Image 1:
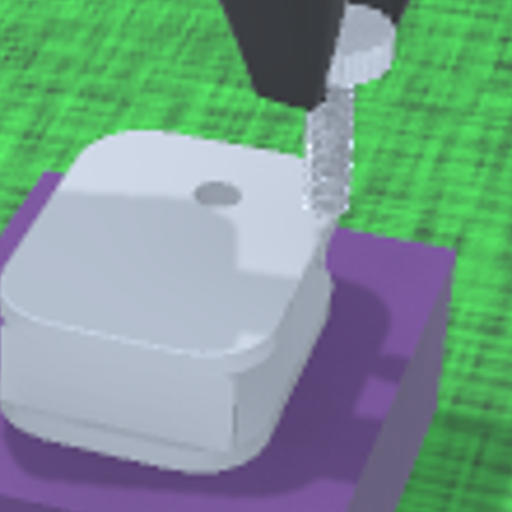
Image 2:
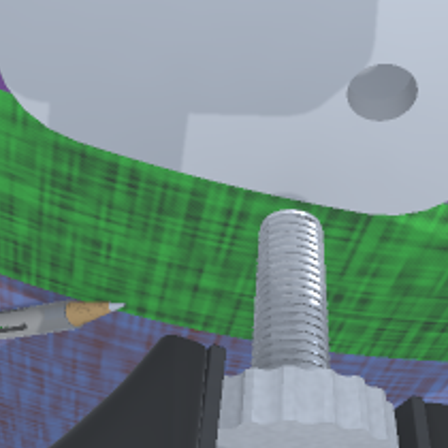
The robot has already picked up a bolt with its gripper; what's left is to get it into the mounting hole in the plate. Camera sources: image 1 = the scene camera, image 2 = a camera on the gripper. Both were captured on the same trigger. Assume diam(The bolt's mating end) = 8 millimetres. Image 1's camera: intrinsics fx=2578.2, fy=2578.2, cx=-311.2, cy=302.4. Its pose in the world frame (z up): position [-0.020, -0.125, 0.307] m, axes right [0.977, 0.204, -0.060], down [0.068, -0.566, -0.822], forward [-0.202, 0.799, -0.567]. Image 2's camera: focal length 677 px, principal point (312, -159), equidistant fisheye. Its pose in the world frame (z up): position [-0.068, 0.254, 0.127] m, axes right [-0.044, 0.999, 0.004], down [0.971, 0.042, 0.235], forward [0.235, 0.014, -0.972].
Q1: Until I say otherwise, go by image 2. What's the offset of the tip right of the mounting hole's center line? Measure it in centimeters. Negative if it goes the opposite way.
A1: -1.18

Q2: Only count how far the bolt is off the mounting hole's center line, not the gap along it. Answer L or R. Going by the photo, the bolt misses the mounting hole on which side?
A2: L

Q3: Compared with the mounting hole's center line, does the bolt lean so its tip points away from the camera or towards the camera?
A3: away

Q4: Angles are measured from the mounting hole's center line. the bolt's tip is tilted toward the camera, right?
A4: no

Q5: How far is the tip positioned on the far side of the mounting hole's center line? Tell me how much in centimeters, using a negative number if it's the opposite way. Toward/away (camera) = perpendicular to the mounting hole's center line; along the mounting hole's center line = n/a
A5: +1.70

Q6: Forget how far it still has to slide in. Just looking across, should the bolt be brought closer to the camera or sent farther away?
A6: closer

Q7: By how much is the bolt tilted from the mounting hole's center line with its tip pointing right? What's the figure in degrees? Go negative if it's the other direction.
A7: -1
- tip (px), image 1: (325, 205)
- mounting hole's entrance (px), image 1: (217, 194)
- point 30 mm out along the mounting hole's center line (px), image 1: (227, 44)
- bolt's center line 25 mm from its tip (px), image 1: (331, 75)
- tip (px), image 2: (291, 229)
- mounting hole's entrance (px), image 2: (382, 93)
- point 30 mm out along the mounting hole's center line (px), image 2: (414, 290)
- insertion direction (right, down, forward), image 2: [0.00, -0.24, 0.97]
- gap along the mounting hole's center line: 0.54 cm
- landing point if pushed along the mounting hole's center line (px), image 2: (292, 200)
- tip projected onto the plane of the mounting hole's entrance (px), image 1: (323, 232)

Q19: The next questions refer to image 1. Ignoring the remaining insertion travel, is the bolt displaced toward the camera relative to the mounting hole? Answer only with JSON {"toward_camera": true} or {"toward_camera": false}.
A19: {"toward_camera": true}
